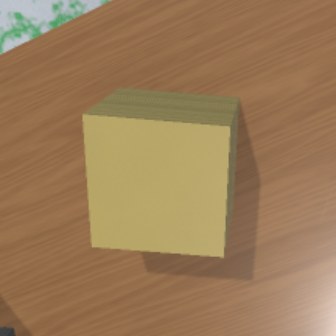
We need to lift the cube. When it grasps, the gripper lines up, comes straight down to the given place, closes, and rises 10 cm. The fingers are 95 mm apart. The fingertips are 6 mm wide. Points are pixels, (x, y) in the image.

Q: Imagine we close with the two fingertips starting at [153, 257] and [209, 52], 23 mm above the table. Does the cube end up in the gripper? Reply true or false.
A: true
